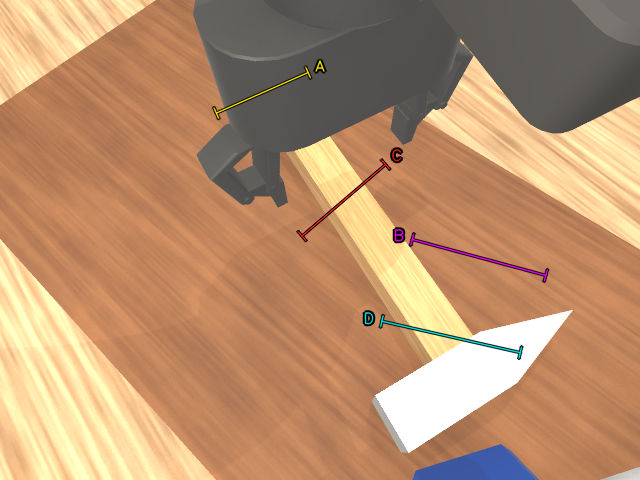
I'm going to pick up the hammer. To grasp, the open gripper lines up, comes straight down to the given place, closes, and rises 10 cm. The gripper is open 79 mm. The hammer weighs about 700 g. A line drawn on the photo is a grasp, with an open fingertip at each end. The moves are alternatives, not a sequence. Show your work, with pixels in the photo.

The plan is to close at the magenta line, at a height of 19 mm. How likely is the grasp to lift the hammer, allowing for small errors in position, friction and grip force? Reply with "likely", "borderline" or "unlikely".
Open fingertips: [412, 239] and [545, 275]
Way in: a finger hits the hammer at [408, 246].
Answer: unlikely

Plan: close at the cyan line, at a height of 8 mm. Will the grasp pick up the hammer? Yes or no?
Open fingertips: [381, 321] and [520, 352]
Way in: a finger hits the hammer at [536, 332].
Answer: No
